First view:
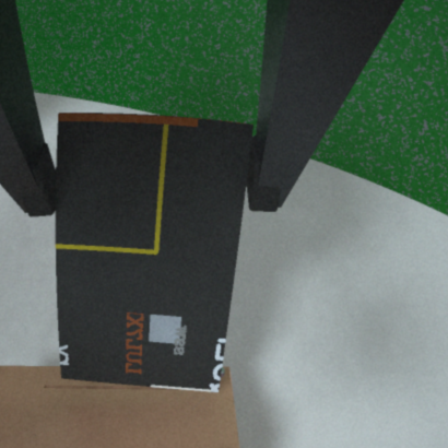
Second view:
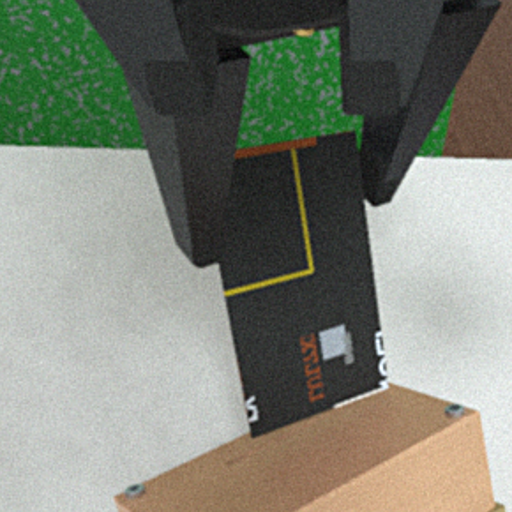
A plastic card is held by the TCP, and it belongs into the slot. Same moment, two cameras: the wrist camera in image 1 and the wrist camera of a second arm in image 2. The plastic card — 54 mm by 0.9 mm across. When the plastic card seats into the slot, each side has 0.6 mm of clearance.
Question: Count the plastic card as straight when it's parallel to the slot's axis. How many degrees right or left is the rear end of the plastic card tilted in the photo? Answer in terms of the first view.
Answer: 5° right.
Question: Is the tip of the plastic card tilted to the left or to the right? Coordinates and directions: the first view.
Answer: The tip is tilted to the left.
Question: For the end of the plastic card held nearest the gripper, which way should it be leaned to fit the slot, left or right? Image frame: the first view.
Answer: left
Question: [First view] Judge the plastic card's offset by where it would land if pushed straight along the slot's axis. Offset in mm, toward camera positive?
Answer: 5.4 mm
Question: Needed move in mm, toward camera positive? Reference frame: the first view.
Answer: -5.4 mm
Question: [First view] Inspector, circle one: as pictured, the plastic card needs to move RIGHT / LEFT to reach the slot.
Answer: Left
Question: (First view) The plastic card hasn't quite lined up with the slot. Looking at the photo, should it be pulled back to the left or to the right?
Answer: It should be pulled back to the left.
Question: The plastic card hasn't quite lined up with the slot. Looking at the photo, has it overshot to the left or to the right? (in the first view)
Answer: It has overshot to the right.
